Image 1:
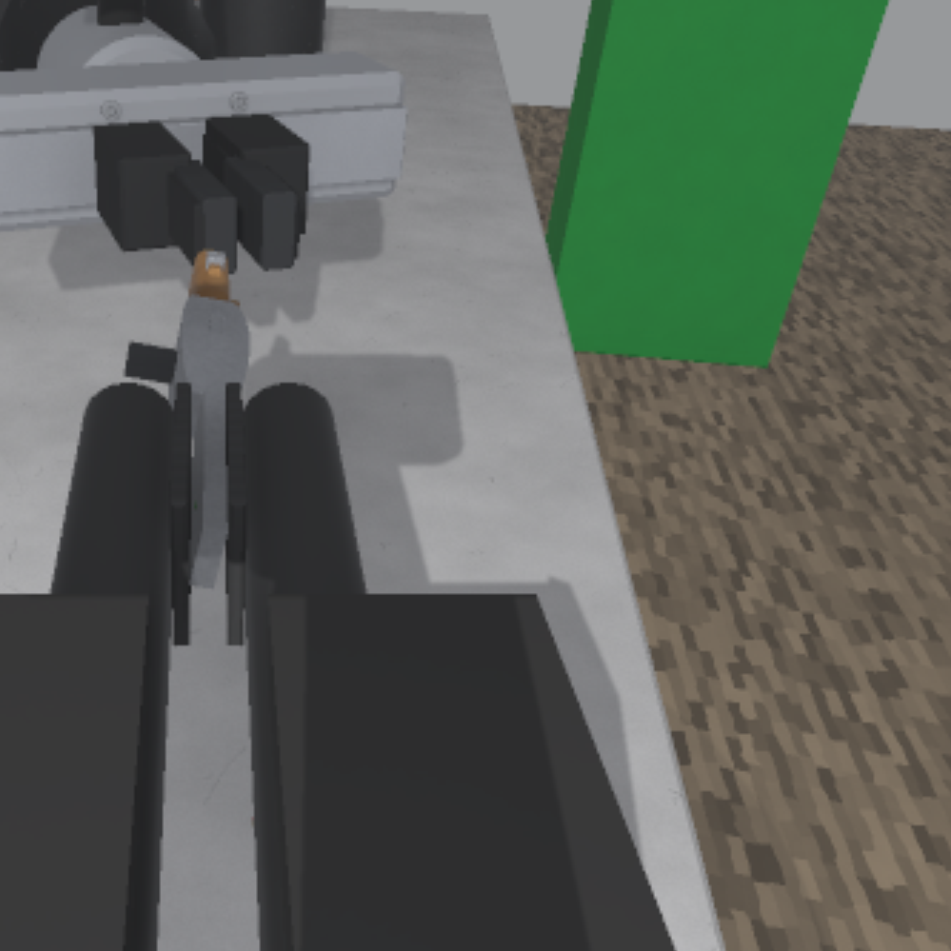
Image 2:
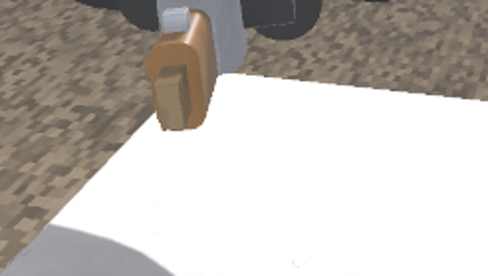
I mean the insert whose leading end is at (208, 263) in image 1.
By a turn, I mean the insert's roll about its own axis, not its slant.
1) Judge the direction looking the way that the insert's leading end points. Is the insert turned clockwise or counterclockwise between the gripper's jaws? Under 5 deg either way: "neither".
clockwise
